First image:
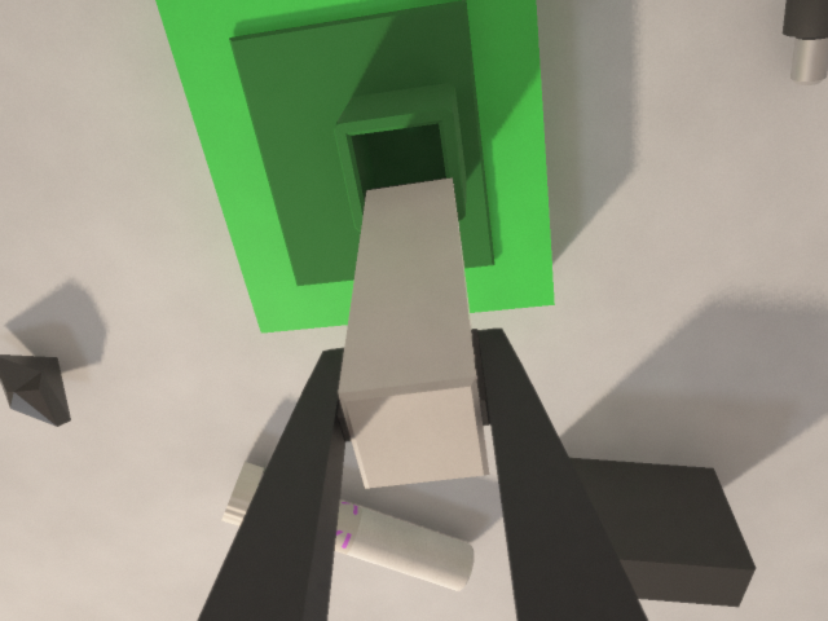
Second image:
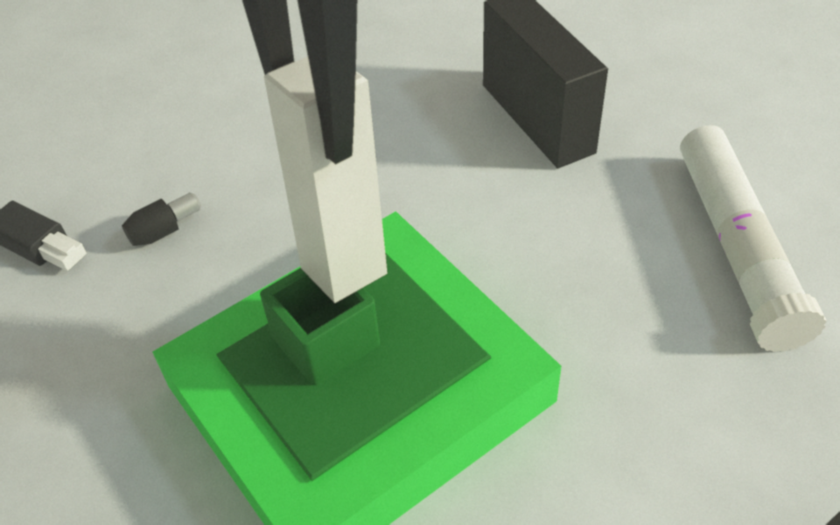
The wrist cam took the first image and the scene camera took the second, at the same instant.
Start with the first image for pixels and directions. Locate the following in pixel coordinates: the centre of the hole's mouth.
(401, 173)
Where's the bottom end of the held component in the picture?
(416, 221)
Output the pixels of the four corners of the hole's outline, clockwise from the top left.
(350, 136), (438, 124), (450, 208), (367, 218)
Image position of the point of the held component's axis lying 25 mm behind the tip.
(416, 269)
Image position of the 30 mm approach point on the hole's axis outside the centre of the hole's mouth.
(389, 221)
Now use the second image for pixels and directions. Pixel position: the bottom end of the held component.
(343, 272)
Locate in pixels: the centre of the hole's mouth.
(316, 296)
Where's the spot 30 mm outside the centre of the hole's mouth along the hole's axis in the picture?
(304, 238)
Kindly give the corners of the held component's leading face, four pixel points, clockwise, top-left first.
(305, 269), (351, 245), (383, 275), (335, 301)
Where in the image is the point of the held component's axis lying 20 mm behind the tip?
(337, 230)
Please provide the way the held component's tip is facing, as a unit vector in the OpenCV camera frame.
[0.04, 0.71, 0.70]
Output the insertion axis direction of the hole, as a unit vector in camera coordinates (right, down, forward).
[0.05, 0.65, 0.76]
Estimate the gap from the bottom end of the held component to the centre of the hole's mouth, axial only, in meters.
0.001 m
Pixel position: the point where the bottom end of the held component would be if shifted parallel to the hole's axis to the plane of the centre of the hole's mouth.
(344, 274)
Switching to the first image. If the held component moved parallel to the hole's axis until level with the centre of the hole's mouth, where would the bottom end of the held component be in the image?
(416, 219)
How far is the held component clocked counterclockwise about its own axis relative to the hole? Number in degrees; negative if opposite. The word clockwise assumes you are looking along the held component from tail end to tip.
0
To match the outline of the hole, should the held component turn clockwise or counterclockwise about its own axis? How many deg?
0°
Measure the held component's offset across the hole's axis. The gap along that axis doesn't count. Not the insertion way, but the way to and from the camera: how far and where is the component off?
12 mm too far from the camera
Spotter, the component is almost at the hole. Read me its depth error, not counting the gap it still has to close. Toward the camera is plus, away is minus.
-12 mm
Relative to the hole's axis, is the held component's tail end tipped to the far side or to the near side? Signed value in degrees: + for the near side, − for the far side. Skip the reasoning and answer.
-1
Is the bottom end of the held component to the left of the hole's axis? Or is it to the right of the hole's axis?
right
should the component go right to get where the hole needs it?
no
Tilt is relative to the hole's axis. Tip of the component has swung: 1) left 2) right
1
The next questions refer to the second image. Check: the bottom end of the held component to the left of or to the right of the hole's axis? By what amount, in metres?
right, 0.011 m
